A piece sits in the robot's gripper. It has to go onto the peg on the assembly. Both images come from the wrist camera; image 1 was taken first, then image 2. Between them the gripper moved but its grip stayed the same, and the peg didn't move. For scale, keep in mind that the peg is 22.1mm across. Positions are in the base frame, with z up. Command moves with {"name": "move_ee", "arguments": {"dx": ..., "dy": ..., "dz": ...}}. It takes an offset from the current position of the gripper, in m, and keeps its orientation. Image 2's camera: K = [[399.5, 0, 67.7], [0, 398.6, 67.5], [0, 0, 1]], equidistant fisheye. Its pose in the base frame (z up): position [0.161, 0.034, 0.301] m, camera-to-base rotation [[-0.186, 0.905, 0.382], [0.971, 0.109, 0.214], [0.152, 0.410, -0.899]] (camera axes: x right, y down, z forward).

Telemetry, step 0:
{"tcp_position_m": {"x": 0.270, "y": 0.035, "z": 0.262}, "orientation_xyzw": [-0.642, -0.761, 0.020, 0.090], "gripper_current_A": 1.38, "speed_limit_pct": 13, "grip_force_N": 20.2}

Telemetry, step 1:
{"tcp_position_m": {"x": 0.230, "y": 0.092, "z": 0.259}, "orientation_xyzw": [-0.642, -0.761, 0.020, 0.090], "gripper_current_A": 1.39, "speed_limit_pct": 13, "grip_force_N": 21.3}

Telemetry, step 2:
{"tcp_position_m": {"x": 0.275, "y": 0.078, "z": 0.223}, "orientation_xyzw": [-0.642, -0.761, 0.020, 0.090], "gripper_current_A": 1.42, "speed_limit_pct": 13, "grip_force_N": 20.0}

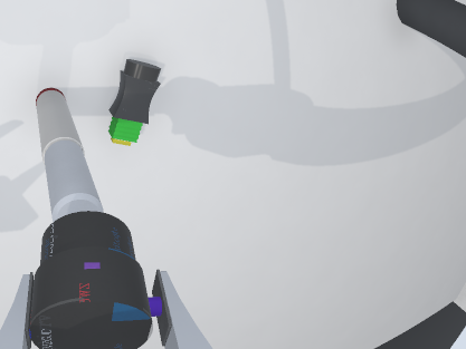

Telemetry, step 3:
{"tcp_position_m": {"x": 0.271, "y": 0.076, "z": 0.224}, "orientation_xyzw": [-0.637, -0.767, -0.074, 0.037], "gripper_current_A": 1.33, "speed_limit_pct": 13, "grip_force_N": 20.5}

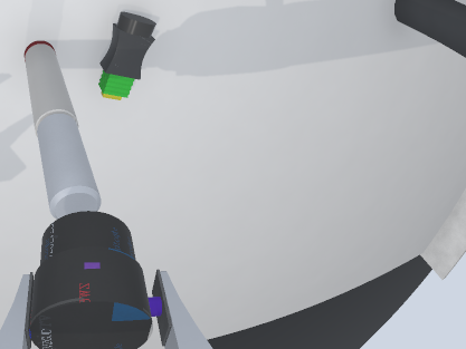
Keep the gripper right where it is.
{"name": "move_ee", "arguments": {"dx": 0.000, "dy": 0.000, "dz": 0.000}}

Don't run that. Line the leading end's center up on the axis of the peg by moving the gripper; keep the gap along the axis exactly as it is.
{"name": "move_ee", "arguments": {"dx": 0.002, "dy": 0.000, "dz": 0.000}}

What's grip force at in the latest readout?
20.5 N
